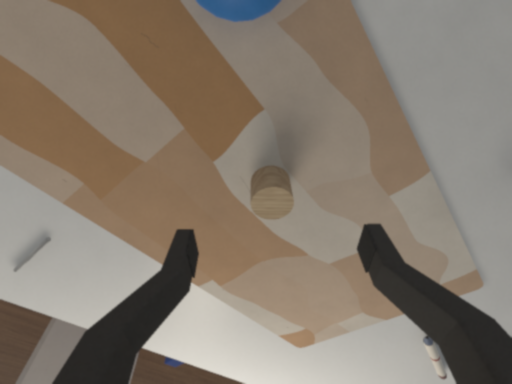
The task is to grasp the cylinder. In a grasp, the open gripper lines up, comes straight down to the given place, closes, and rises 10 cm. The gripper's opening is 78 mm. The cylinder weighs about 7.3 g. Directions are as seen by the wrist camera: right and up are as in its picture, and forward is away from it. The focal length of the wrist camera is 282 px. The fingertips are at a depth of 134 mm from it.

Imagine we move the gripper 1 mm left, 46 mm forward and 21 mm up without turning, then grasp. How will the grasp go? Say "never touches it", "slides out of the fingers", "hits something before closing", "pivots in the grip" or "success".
success

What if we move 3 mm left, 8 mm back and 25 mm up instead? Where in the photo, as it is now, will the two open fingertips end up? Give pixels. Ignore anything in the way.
(185, 188) and (359, 183)

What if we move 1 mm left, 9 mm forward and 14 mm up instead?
(197, 211) and (350, 207)

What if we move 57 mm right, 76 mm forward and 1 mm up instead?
(293, 221) and (398, 218)

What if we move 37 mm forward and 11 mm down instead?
(209, 249) and (337, 245)

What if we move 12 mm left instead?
(170, 241) and (333, 236)

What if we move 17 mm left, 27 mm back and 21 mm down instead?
(135, 309) and (340, 303)
